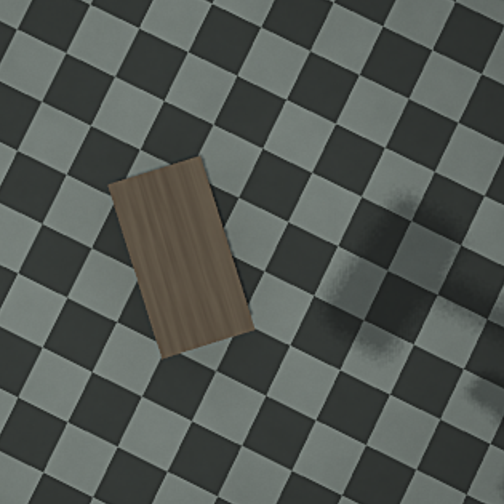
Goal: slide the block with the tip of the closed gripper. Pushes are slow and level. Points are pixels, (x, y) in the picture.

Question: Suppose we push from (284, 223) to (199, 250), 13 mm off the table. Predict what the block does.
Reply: It slides along with almost no turn.
